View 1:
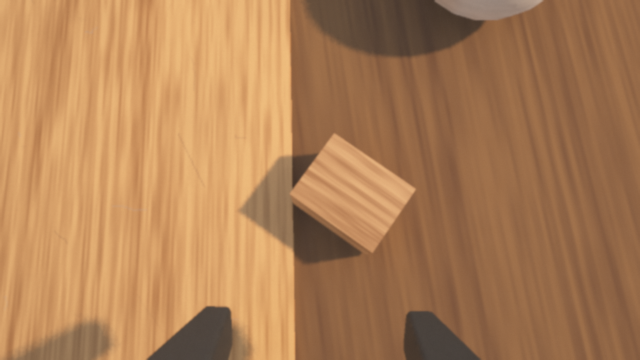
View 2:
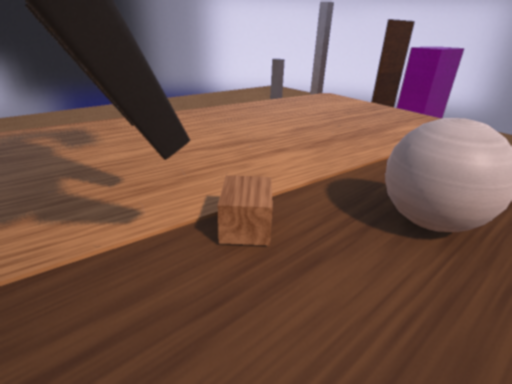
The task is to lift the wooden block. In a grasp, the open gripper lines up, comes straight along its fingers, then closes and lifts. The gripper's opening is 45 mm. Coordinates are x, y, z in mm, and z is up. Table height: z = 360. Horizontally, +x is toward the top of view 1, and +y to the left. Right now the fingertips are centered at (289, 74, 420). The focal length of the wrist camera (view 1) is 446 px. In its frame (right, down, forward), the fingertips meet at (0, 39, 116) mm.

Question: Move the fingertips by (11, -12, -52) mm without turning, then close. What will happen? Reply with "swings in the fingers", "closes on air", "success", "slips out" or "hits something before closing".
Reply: closes on air

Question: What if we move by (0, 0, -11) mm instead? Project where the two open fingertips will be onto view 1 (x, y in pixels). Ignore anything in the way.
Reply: (239, 320) and (397, 324)

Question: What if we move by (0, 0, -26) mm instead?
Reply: (247, 315) and (389, 318)

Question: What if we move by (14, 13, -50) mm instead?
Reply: (225, 269) and (344, 272)
